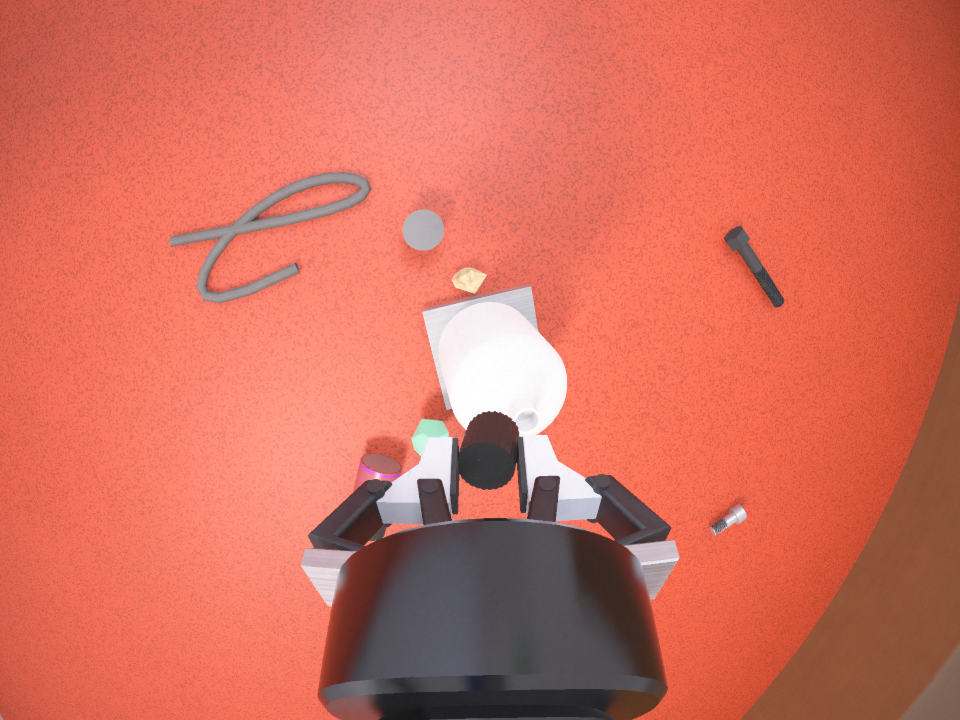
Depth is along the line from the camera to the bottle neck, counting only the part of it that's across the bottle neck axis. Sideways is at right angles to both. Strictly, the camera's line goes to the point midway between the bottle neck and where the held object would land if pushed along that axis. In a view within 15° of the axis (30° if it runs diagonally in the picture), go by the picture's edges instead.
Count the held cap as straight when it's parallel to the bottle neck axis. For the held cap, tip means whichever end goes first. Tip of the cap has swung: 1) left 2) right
2
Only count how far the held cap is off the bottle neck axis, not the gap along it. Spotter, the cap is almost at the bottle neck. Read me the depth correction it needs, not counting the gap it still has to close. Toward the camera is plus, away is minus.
-28 mm
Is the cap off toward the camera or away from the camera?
toward the camera
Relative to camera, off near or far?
Near
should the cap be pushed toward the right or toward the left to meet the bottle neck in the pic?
toward the right
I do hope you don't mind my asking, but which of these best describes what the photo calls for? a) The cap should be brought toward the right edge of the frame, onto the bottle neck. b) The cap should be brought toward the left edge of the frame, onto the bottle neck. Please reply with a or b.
a
